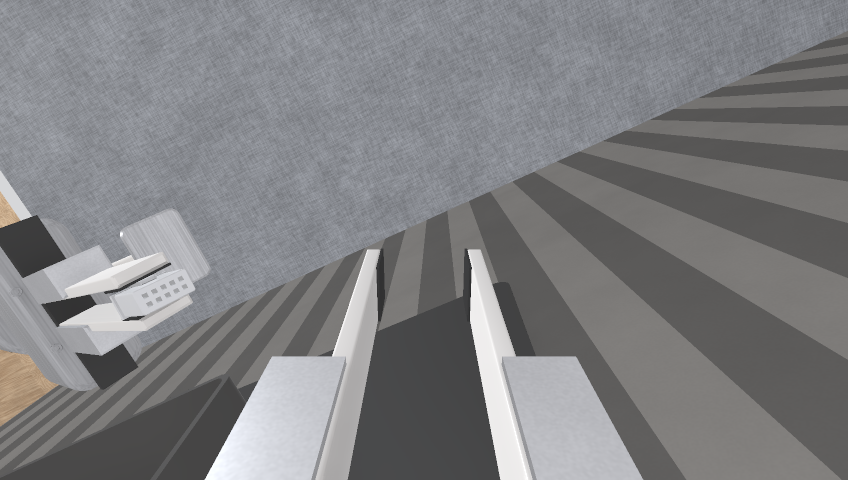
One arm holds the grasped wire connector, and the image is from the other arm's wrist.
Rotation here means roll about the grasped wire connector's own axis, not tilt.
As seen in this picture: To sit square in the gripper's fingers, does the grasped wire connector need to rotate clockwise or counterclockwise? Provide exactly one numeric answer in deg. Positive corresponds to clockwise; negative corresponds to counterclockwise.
-3

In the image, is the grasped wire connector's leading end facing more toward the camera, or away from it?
Toward
